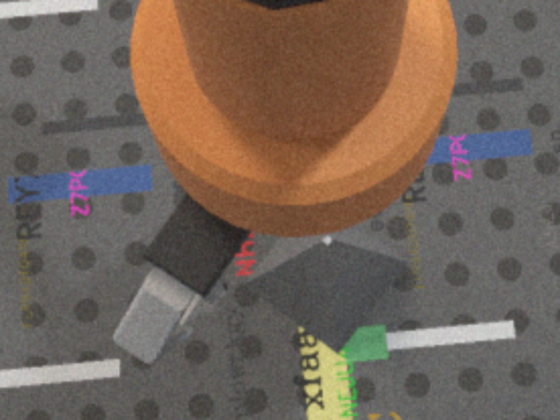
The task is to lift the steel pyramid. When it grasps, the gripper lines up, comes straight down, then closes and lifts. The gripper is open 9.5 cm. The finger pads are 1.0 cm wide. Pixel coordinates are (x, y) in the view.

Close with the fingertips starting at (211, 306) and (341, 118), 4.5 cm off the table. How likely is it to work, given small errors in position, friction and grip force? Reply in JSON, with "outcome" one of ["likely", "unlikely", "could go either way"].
{"outcome": "unlikely"}
